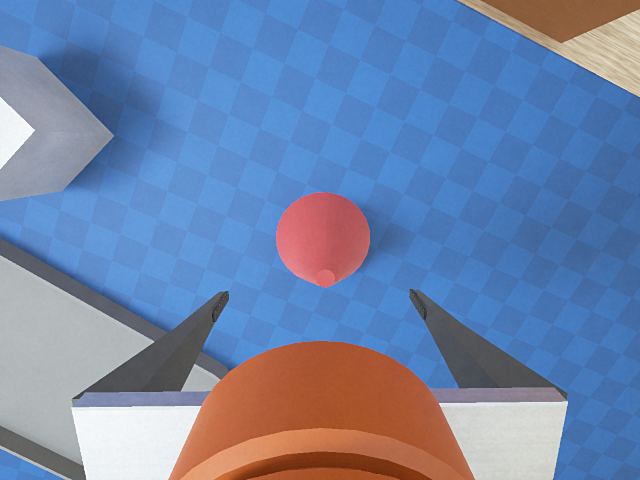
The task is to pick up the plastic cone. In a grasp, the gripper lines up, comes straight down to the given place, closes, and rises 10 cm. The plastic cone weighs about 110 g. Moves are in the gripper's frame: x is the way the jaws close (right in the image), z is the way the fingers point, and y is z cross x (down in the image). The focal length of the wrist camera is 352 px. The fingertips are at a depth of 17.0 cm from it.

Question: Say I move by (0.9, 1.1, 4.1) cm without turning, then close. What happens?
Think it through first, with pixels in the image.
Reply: Open fingertips: (261, 285) and (405, 283)
Their height above the table: 5.6 cm
Way in: clear.
The fingers overlap it by 0.8 cm from their tips.
They only catch its edge, so the first finger pushes it aside.
Answer: A finger catches its edge, and pushes it aside.

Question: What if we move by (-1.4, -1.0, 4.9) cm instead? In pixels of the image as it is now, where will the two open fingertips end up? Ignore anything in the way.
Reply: (224, 248) and (367, 247)

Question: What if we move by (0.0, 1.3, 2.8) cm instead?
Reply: (242, 296) and (395, 295)

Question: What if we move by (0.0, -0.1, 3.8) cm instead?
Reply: (244, 267) and (393, 266)

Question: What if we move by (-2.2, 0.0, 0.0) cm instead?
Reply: (183, 295) and (363, 293)
